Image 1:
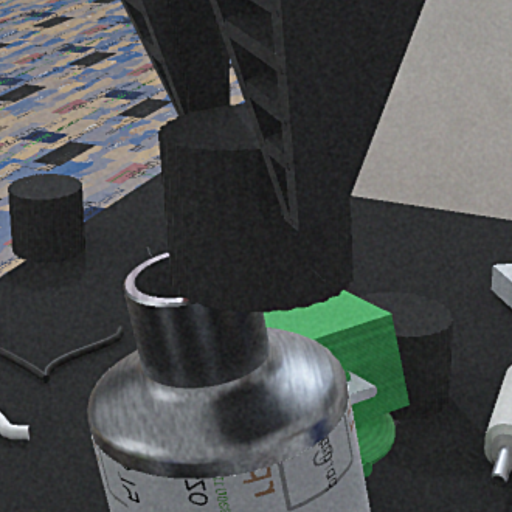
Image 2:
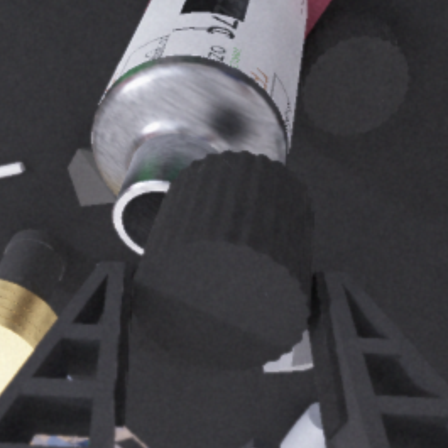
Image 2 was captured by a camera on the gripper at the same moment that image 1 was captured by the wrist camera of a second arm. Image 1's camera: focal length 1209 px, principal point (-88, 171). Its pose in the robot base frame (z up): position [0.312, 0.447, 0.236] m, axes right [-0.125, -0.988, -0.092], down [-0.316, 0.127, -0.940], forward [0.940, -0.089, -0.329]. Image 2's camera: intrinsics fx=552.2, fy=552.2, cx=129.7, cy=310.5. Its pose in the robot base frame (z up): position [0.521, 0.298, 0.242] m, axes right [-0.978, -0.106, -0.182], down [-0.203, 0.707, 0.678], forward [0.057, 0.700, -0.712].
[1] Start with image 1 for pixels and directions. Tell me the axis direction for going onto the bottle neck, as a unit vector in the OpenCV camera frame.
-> [0.26, 0.92, 0.29]

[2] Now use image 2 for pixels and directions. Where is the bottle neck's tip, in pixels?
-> (164, 226)

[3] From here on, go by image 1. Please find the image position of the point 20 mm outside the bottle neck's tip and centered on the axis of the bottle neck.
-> (167, 181)

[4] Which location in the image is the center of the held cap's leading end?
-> (260, 277)

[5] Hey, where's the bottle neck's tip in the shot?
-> (187, 273)

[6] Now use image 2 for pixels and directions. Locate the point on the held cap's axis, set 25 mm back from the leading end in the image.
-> (219, 295)

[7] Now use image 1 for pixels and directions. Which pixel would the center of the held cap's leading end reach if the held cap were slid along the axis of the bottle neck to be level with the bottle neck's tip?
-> (262, 287)

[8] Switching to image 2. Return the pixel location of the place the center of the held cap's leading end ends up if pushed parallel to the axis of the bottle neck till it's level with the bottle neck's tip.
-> (237, 211)

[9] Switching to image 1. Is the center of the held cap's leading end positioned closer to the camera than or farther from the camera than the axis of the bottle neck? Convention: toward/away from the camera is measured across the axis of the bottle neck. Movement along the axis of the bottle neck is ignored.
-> Closer

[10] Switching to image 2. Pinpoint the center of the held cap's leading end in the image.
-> (235, 218)

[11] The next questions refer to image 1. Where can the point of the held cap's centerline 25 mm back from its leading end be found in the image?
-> (251, 148)

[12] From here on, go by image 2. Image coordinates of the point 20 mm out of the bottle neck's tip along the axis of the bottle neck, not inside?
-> (144, 289)
